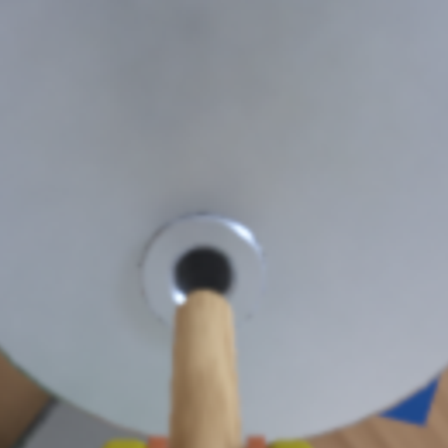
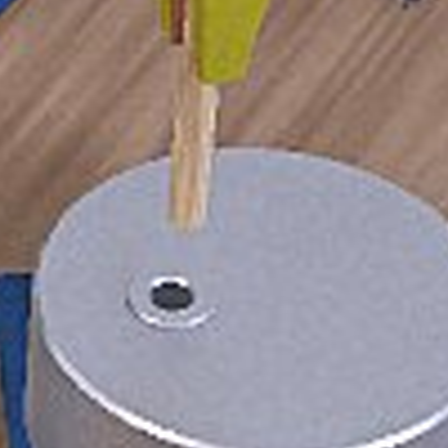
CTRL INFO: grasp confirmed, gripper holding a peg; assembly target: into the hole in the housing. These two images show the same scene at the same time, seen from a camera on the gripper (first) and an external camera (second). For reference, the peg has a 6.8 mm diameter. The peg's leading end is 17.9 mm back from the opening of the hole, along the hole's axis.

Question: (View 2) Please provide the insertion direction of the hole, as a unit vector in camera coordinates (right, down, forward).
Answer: [0.02, 0.76, 0.65]

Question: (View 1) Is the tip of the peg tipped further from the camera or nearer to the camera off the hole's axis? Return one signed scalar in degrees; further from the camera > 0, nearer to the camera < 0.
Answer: -0.3

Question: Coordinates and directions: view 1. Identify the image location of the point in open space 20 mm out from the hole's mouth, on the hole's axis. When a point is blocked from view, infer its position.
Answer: (202, 334)

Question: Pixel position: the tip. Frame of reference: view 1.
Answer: (203, 317)

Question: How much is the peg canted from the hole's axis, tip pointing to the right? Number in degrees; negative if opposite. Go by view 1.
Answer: -0.3

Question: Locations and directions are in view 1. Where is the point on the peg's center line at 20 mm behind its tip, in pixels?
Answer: (204, 389)

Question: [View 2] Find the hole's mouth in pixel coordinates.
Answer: (171, 293)

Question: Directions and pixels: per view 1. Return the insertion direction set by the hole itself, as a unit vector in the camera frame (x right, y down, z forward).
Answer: [0.00, -0.17, 0.99]

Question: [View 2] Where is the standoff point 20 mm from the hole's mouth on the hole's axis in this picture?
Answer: (179, 211)

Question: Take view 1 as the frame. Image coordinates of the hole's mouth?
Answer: (202, 277)

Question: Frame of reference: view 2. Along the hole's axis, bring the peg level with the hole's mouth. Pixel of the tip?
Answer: (178, 292)

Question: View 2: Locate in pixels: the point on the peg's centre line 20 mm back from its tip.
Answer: (193, 133)

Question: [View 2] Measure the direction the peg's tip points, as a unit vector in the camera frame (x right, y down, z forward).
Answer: [0.02, 0.75, 0.66]

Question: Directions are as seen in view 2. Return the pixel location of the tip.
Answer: (185, 218)

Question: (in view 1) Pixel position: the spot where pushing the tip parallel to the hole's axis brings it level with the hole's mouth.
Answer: (203, 268)
